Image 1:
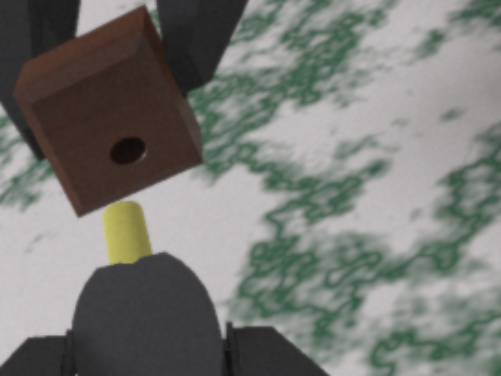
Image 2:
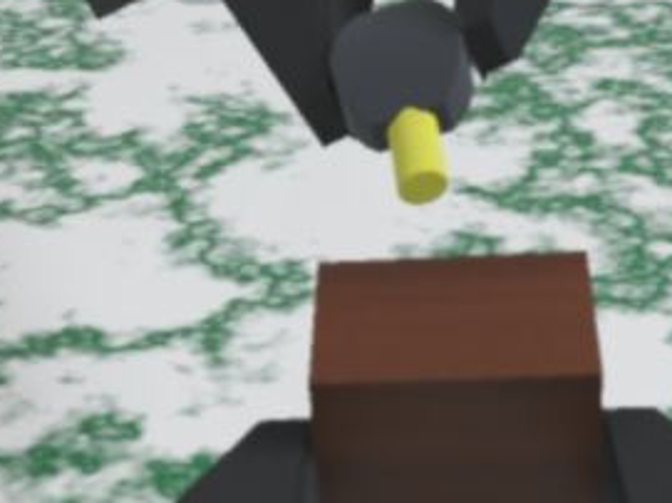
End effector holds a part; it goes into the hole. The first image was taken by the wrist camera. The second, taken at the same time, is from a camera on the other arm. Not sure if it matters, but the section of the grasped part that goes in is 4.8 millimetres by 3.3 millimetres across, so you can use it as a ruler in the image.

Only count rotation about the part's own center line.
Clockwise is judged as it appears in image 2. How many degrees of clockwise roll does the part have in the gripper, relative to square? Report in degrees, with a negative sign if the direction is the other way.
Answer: 10
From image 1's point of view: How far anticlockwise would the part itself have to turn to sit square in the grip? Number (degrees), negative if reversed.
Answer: -10
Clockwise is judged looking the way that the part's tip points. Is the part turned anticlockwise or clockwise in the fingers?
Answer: anticlockwise
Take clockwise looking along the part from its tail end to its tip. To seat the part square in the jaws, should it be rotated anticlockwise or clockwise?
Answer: clockwise
